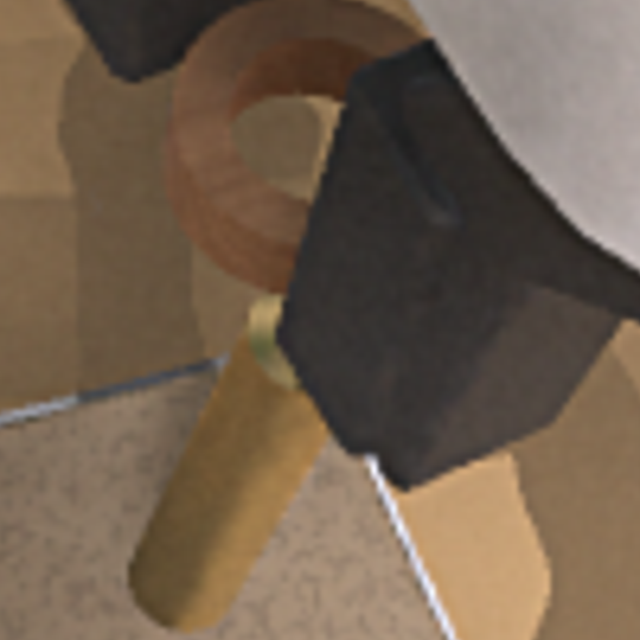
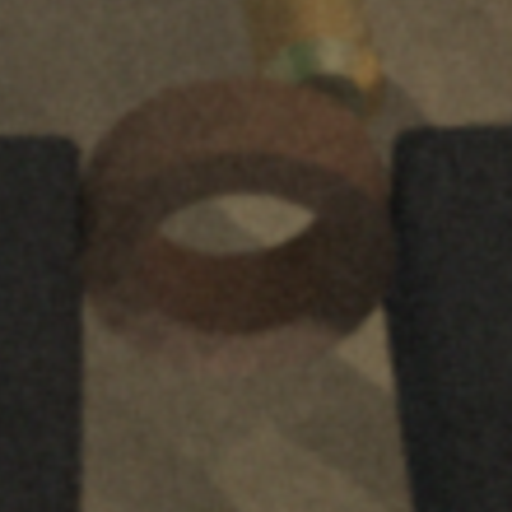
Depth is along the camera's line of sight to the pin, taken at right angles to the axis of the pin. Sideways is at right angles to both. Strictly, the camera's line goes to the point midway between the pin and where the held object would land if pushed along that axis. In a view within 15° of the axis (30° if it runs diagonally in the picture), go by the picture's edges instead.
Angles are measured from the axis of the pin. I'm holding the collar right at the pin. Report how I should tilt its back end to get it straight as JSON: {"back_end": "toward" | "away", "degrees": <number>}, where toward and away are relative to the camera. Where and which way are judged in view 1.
{"back_end": "away", "degrees": 4}
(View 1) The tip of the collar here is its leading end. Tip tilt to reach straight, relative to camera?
4° toward the camera.
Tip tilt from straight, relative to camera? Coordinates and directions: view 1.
4° away from the camera.
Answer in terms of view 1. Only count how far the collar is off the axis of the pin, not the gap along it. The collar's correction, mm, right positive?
4.6 mm
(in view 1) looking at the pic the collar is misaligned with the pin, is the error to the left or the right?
to the left
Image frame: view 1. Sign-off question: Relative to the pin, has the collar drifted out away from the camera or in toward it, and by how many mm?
Out away from the camera, 4.1 mm
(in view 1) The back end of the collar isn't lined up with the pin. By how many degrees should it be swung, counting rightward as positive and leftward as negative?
+5°
